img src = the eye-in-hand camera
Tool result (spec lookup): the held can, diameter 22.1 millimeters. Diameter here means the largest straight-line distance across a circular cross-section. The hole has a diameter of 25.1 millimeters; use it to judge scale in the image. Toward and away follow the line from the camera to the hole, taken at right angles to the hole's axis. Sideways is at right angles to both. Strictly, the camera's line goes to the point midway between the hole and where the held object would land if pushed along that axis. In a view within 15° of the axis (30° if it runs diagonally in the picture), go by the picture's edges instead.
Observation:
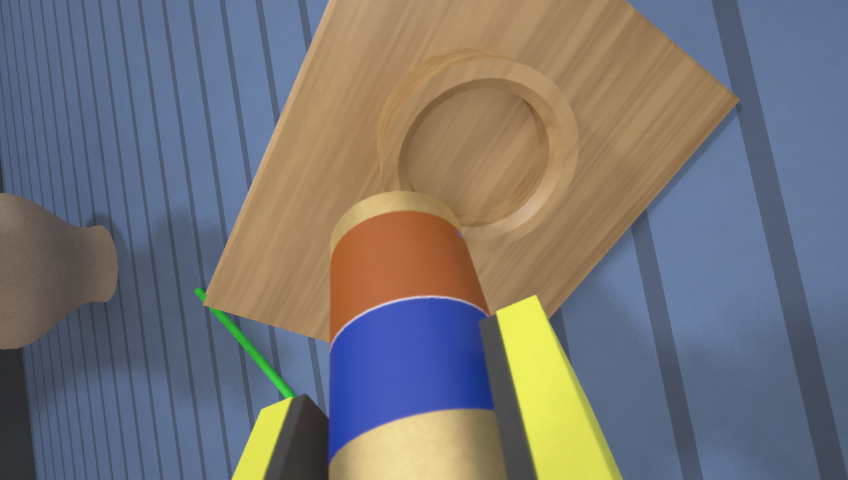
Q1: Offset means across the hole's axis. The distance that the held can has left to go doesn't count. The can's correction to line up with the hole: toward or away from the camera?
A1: Toward
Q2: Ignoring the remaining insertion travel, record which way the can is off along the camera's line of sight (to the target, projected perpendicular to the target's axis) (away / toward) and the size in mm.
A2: Away, 4.6 mm
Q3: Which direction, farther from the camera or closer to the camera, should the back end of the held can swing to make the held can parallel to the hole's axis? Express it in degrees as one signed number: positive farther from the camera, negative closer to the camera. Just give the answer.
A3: -11
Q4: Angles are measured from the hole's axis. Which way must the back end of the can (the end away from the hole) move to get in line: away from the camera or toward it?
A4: Toward it
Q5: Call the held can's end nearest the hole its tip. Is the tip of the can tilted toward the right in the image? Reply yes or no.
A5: yes
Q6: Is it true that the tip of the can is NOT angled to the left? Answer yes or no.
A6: yes
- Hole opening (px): (482, 167)
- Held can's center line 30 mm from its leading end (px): (422, 399)
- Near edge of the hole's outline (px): (459, 97)
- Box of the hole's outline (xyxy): [409, 91, 553, 231]
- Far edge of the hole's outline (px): (501, 225)
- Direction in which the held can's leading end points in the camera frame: [-0.16, -0.67, 0.73]
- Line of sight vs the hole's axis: 27°
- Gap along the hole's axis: 0.0022 m
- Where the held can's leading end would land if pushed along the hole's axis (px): (394, 230)
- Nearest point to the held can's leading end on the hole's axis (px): (486, 172)
